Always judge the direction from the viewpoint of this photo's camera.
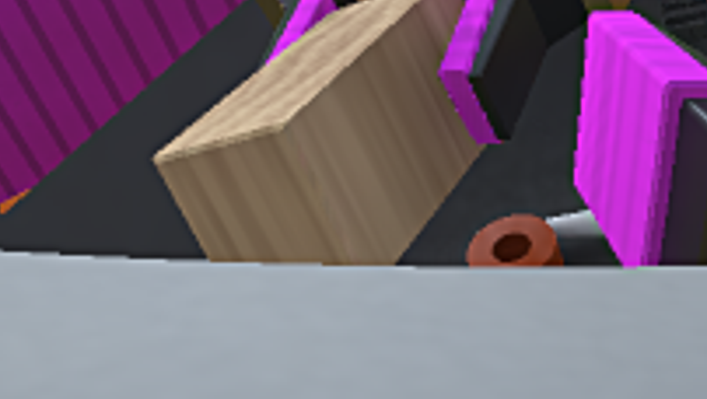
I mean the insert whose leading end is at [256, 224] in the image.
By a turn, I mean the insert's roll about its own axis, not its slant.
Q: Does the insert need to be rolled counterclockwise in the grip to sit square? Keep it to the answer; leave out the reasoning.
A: No
